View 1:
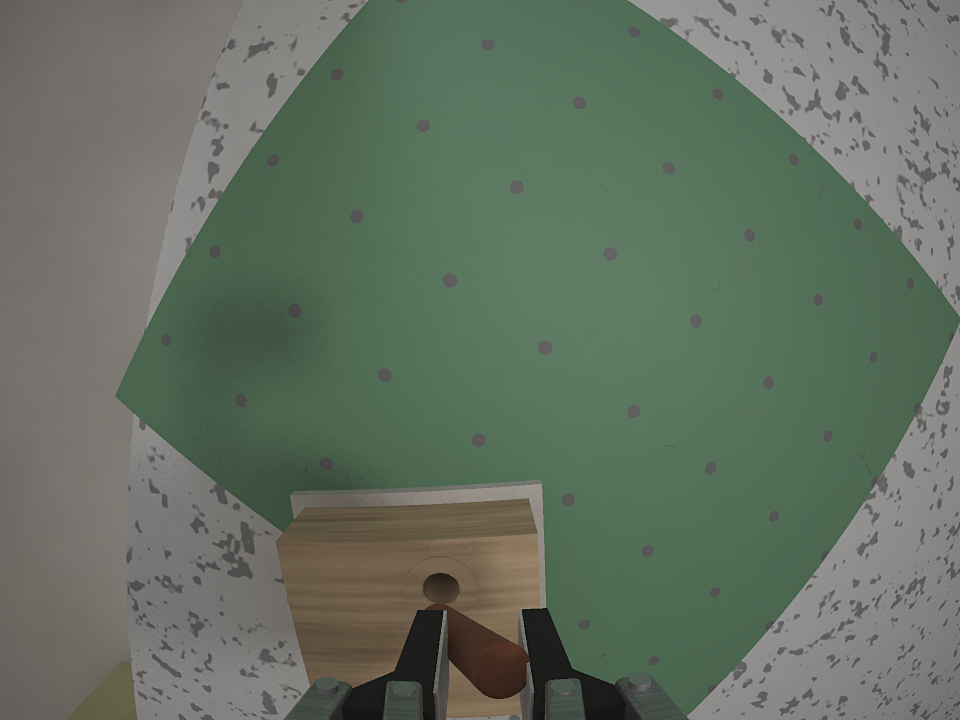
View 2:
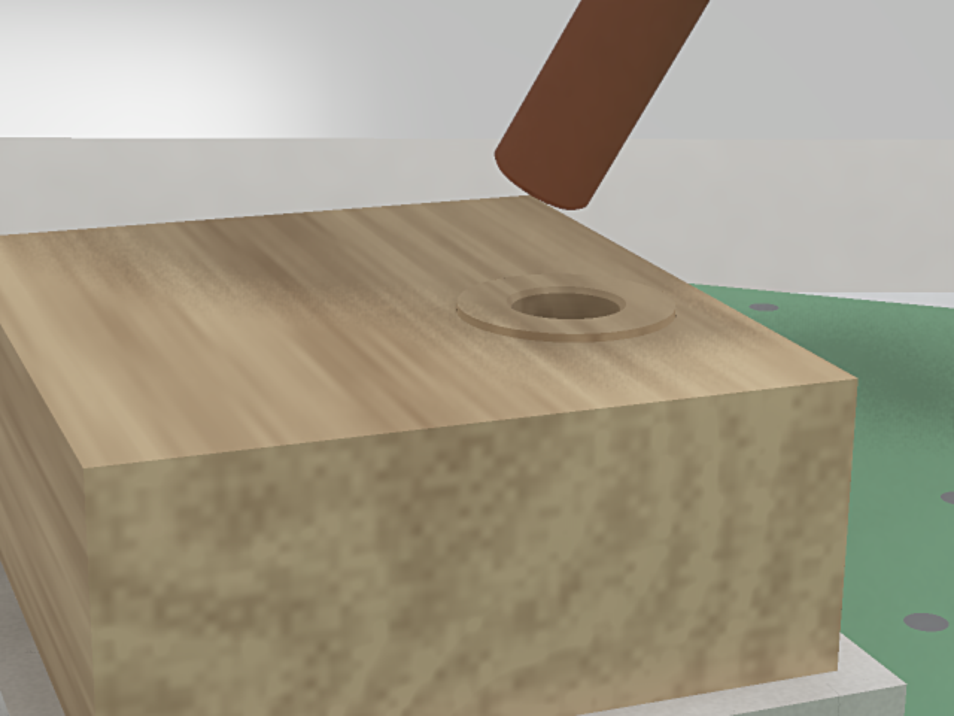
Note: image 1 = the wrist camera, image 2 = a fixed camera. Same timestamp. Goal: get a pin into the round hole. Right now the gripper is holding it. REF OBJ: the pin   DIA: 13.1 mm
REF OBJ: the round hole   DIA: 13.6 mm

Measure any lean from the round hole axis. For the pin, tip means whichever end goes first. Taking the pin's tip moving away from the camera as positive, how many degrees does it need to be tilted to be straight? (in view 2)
-6°
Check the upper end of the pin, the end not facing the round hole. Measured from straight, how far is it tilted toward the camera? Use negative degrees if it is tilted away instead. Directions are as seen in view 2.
6°
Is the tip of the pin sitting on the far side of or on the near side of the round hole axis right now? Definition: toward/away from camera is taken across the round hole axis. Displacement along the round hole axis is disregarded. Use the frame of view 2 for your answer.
Near side
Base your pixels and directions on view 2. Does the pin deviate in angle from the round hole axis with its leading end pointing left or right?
Left
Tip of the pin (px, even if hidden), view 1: [438, 621]
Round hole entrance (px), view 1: [441, 589]
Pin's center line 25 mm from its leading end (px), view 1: [453, 633]
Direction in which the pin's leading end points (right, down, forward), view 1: [-0.25, 0.32, 0.91]
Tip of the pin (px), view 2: [538, 183]
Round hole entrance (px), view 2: [566, 302]
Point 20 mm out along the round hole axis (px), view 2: [570, 144]
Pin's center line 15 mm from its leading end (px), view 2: [598, 79]
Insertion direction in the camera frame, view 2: [-0.01, 0.95, 0.30]
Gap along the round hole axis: 15 mm
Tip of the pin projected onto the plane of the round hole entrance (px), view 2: [535, 304]
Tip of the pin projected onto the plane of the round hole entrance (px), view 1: [441, 598]
